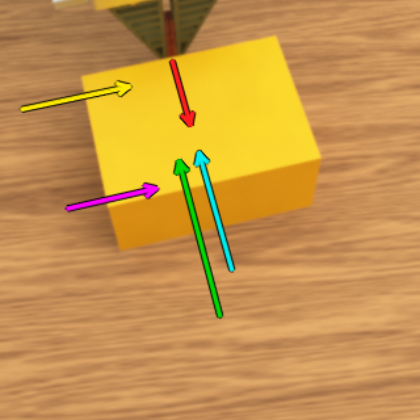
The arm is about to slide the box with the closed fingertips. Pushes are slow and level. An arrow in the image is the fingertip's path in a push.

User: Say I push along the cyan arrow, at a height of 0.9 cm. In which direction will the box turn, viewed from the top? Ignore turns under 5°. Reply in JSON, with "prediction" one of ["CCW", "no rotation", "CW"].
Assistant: {"prediction": "no rotation"}

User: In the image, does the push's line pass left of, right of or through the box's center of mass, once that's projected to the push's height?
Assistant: Through it

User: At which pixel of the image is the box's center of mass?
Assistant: [198, 142]

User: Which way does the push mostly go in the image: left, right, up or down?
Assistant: up
